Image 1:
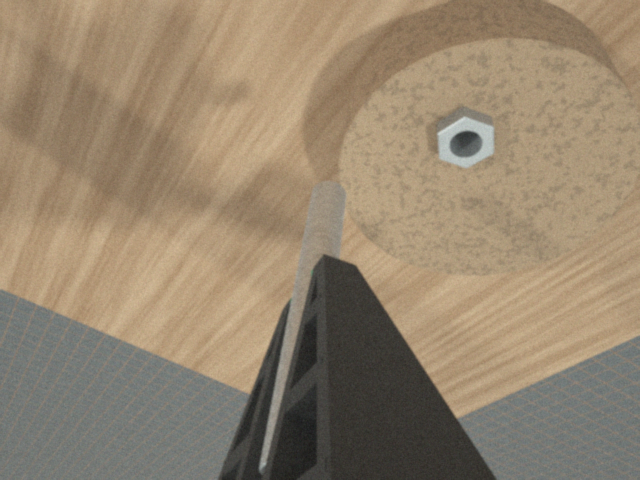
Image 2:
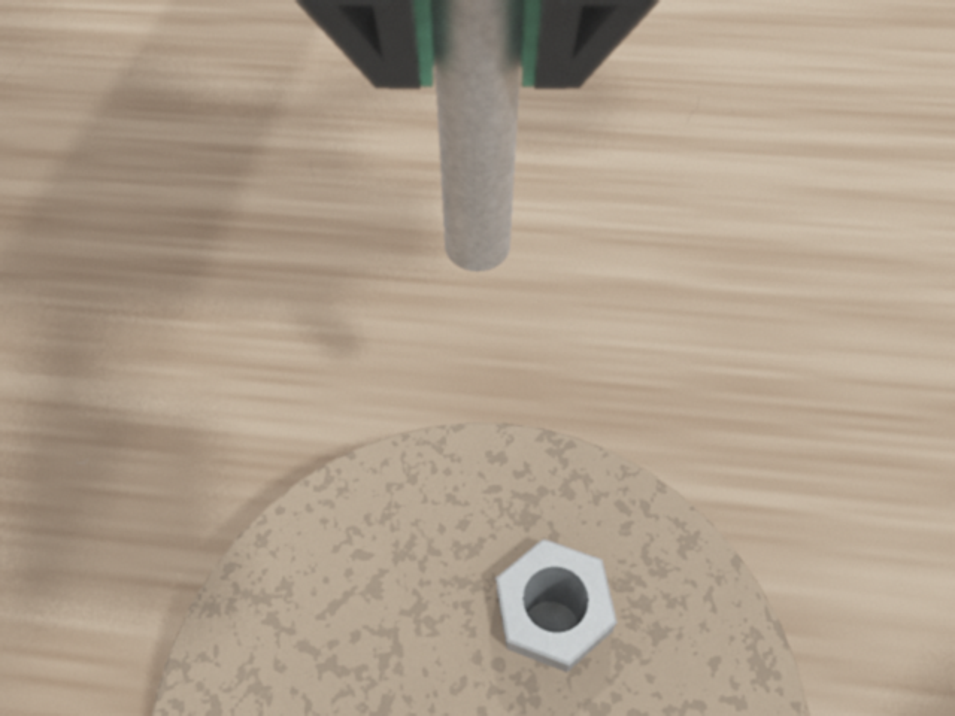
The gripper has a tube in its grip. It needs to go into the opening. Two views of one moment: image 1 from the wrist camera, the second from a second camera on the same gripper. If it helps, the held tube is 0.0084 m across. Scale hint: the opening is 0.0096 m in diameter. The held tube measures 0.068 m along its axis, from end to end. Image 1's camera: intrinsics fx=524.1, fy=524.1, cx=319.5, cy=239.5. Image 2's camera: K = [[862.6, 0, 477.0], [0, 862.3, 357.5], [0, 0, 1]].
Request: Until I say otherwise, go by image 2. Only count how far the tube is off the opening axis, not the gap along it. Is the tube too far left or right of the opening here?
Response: left

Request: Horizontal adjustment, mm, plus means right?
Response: 11 mm

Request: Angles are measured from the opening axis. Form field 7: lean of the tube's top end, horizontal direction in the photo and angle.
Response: Right, 2°

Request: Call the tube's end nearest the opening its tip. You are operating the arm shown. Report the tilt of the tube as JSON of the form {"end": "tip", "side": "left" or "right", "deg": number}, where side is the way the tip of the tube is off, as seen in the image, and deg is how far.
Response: {"end": "tip", "side": "left", "deg": 2}

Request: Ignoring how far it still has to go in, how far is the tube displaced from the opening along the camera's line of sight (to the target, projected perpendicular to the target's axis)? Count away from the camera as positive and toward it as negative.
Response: +36 mm
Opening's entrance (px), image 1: (465, 144)
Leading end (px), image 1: (329, 194)
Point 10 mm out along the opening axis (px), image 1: (468, 164)
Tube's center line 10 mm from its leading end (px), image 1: (325, 221)
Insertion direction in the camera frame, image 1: [0.12, -0.70, 0.70]
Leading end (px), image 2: (477, 244)
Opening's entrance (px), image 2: (555, 599)
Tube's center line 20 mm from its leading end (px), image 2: (477, 132)
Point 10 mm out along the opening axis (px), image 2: (558, 581)
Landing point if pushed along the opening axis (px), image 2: (486, 377)
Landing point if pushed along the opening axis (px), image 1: (342, 114)

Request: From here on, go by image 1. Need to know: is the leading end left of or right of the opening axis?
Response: Left

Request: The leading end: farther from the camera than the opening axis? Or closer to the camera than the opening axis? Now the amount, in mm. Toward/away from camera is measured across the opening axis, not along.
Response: 11 mm closer

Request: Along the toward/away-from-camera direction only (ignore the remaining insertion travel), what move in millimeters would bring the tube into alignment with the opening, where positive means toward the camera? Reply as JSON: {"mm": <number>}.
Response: {"mm": -11}
